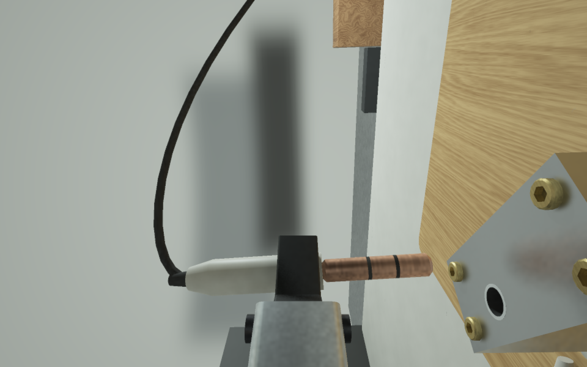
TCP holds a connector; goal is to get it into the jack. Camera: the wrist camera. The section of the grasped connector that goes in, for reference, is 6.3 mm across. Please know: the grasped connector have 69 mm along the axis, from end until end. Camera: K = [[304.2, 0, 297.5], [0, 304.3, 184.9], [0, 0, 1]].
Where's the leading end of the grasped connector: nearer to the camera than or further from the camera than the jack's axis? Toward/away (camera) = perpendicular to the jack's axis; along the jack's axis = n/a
further
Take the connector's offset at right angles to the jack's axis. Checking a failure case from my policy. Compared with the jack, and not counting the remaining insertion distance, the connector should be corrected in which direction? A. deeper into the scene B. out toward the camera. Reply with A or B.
B
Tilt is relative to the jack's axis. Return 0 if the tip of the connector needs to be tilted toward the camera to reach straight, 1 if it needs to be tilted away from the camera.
1
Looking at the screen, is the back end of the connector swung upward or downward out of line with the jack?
downward
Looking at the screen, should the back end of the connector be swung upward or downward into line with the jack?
upward
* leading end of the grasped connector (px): [430, 264]
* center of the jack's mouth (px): [494, 301]
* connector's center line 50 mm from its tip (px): [253, 274]
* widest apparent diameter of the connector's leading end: 17 px
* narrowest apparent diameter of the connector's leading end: 5 px
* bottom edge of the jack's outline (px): [497, 316]
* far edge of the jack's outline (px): [487, 300]
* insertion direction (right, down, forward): [1.00, -0.03, -0.02]
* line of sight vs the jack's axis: 61 deg
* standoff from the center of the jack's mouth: 12.3 mm
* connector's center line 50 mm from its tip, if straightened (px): [251, 267]
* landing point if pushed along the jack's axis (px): [474, 263]
